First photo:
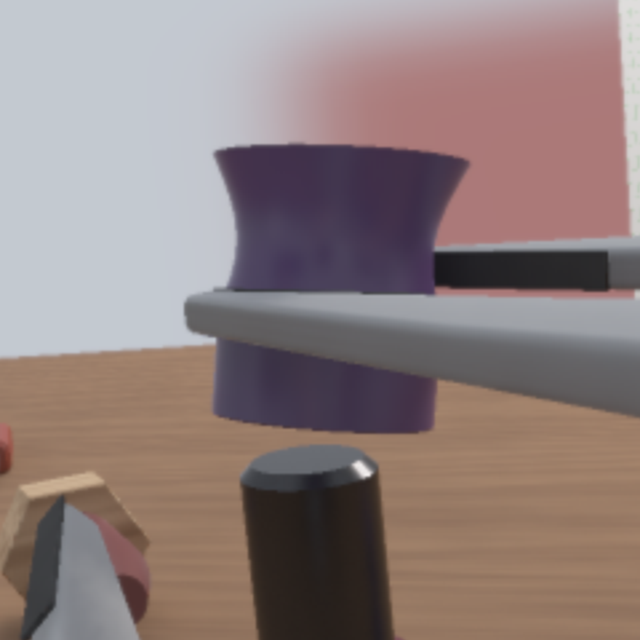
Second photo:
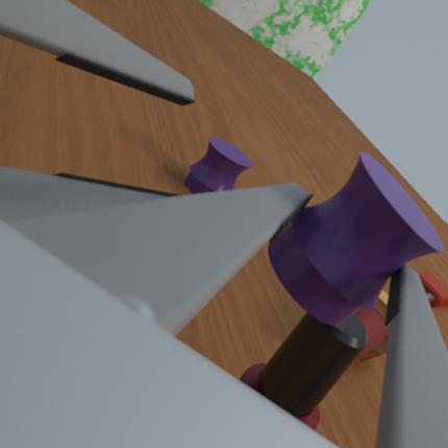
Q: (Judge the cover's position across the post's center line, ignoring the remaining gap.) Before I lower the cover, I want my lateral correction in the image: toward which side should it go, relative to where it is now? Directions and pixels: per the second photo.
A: The right.
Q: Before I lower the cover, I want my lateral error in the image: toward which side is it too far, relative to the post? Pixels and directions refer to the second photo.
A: The left.
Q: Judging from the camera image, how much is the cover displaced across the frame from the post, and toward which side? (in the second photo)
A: 15.5 mm toward the left
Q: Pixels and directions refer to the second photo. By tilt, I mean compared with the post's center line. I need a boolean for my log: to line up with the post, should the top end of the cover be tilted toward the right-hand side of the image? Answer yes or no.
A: no
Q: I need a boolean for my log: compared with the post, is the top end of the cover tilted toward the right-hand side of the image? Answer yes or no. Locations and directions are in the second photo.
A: yes
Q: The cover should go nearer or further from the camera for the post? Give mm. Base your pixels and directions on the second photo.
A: Further, 27.0 mm.
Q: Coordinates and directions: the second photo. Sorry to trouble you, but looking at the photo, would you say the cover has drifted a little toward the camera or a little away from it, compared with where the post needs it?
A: toward
